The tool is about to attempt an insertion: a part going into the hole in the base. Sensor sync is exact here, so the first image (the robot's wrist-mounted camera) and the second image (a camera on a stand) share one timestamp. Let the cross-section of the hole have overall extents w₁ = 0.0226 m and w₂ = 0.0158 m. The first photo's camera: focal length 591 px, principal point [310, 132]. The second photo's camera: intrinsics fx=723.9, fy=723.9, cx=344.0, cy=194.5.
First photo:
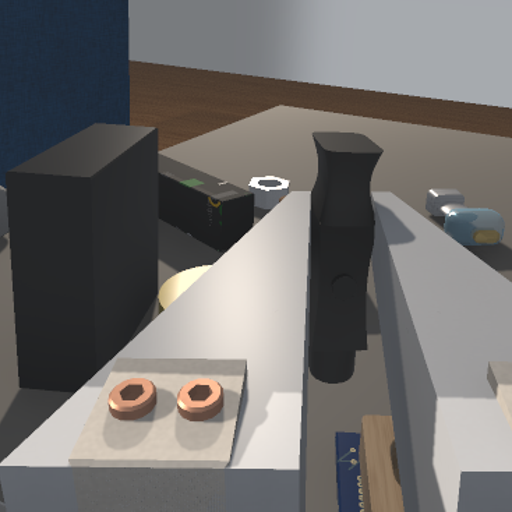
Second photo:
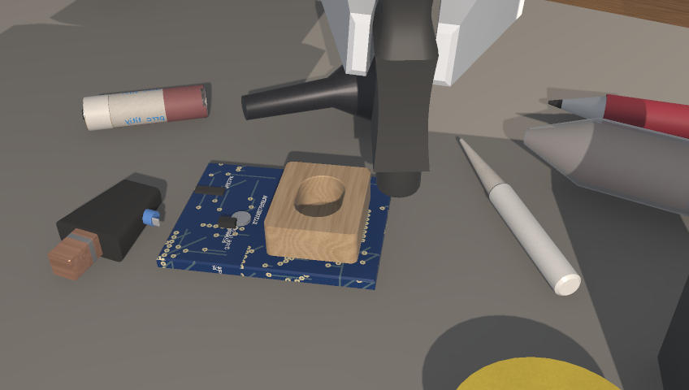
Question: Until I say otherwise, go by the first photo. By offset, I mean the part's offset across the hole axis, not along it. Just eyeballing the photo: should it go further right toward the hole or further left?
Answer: It should go further right.

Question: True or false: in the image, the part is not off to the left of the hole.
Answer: False

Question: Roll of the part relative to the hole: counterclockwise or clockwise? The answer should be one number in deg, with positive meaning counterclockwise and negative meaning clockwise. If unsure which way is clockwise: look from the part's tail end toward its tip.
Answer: 9.1

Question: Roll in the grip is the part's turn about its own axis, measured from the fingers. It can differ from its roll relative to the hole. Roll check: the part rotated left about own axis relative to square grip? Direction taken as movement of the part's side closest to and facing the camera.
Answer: No

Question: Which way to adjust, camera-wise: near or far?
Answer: Near.

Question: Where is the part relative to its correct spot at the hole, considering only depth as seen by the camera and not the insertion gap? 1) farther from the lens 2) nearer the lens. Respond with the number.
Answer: 1

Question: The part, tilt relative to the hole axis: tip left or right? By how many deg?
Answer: 0.6° right

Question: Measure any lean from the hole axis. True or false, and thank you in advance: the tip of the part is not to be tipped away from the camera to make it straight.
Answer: False

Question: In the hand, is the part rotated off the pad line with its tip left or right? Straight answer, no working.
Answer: Left

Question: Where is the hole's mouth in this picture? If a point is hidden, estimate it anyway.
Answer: [420, 464]

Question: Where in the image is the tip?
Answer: [329, 364]

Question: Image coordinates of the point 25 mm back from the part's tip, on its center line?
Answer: [335, 284]

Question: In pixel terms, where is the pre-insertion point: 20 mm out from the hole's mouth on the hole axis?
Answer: [428, 402]

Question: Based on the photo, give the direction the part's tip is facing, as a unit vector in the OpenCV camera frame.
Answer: [-0.06, 0.98, 0.18]

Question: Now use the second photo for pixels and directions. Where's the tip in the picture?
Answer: [397, 177]

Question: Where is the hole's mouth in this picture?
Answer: [319, 195]

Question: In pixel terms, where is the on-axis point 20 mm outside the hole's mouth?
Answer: [318, 145]

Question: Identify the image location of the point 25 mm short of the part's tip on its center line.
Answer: [400, 106]

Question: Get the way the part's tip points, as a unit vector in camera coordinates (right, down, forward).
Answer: [0.01, 0.76, 0.65]

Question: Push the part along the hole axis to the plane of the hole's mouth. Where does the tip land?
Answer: [395, 229]

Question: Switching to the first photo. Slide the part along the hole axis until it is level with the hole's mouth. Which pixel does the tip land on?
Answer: [324, 422]
